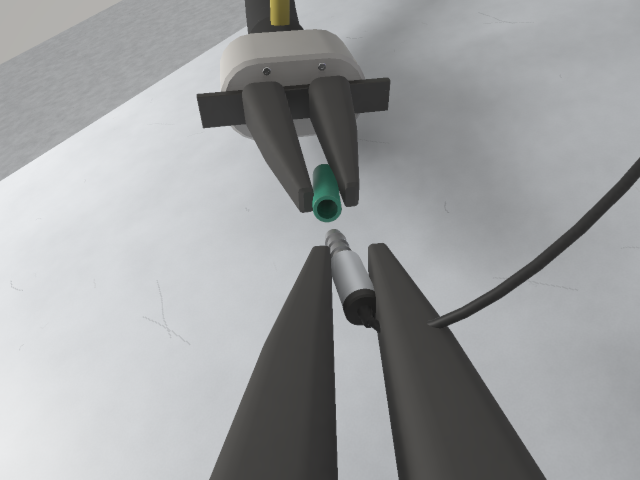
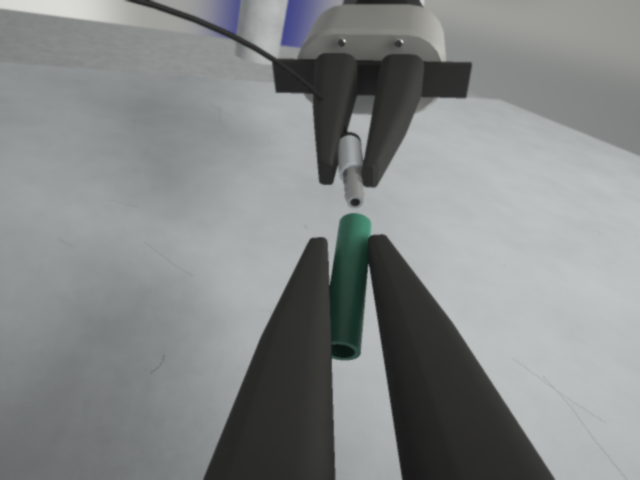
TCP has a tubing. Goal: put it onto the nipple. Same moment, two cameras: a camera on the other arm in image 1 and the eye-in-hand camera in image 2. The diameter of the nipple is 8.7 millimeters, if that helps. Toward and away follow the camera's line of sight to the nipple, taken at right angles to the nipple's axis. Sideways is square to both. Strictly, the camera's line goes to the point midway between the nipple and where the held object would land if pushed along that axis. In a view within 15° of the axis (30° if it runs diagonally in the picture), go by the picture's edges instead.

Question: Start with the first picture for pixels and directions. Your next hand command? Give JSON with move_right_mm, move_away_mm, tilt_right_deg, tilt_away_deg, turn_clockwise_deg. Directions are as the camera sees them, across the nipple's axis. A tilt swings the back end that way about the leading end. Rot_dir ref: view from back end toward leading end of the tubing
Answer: {"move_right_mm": -2.2, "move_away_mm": 3.0, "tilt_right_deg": -6, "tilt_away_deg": -9, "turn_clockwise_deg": 0}
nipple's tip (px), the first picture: [333, 236]
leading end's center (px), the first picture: [327, 209]
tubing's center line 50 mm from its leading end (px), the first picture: [324, 177]
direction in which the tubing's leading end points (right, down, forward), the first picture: [0.03, 0.40, -0.92]
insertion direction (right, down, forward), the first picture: [0.19, 0.48, -0.86]
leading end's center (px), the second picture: [355, 223]
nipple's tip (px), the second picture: [355, 202]
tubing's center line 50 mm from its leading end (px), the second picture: [341, 339]
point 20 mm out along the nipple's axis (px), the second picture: [358, 234]
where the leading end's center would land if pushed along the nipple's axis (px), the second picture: [352, 195]
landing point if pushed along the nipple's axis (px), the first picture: [335, 228]
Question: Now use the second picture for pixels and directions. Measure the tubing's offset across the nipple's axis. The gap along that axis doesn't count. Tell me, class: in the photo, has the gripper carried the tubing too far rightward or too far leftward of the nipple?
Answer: It has carried it too far leftward.
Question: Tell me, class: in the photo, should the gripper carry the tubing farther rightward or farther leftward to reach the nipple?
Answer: It should carry it farther rightward.
